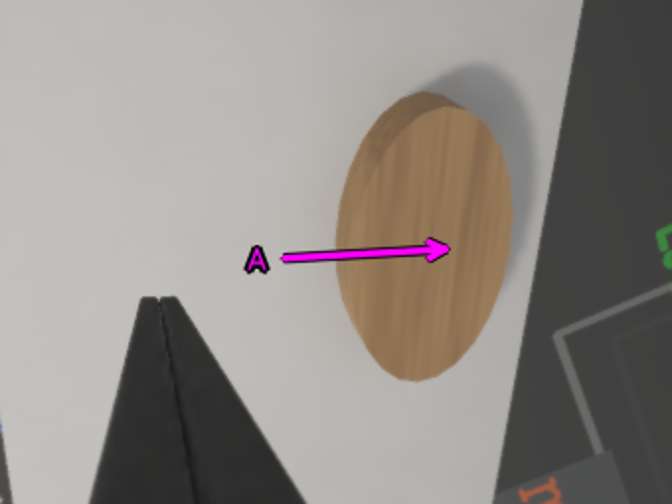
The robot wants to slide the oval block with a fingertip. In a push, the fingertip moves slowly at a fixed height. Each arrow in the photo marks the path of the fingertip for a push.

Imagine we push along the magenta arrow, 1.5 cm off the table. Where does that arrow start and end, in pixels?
From (284, 258) to (445, 249)

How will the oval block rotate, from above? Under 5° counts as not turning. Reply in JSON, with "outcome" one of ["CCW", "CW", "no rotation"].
{"outcome": "no rotation"}
